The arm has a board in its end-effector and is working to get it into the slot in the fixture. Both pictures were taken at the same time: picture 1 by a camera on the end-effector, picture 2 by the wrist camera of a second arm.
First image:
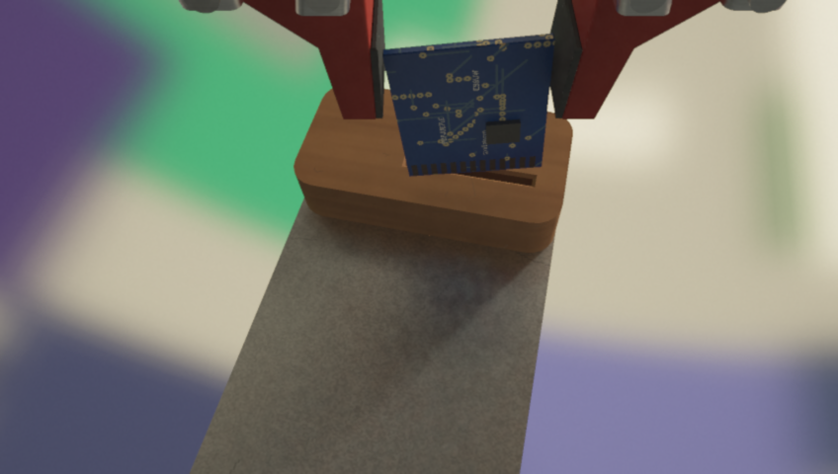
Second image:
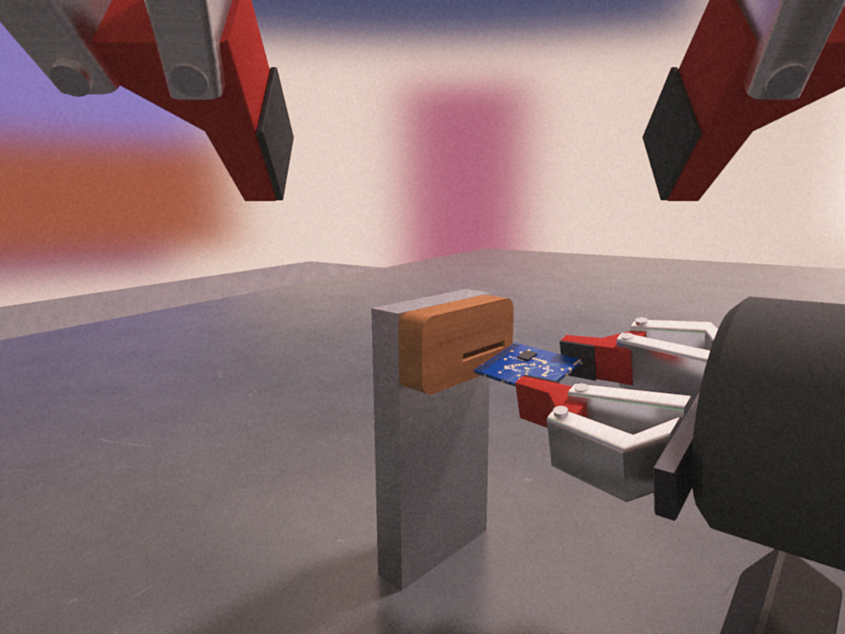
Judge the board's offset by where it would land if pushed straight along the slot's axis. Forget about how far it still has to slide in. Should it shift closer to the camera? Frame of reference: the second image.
Yes
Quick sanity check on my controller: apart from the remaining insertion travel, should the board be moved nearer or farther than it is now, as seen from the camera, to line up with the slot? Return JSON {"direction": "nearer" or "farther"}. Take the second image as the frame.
{"direction": "nearer"}
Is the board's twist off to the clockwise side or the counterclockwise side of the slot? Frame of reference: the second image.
counterclockwise
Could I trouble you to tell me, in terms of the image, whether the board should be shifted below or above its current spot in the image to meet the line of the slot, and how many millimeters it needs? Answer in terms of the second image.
Above, 1.8 mm
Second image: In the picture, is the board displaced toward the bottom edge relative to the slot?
Yes
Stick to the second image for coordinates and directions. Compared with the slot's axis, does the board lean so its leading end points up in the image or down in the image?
up
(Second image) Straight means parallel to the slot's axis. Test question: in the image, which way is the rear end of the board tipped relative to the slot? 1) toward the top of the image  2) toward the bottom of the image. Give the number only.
2
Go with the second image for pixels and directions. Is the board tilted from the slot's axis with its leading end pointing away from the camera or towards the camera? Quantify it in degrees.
away, 3°
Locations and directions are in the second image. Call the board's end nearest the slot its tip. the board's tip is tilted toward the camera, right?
no
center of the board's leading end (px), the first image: (474, 169)
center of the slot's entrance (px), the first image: (468, 170)
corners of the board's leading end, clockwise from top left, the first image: (409, 171), (540, 161), (541, 167), (409, 177)
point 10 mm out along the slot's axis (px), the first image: (469, 140)
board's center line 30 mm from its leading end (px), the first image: (468, 59)
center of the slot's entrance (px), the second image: (484, 350)
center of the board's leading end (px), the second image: (495, 357)
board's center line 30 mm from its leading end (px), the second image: (555, 375)
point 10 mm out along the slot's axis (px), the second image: (504, 354)
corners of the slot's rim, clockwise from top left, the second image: (464, 355), (503, 341), (503, 346), (464, 359)
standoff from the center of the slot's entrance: 4.1 mm
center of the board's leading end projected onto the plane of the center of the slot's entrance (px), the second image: (487, 355)
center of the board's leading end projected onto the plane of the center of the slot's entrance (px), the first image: (474, 181)
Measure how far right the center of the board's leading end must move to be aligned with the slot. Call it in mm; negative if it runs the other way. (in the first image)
-1.3
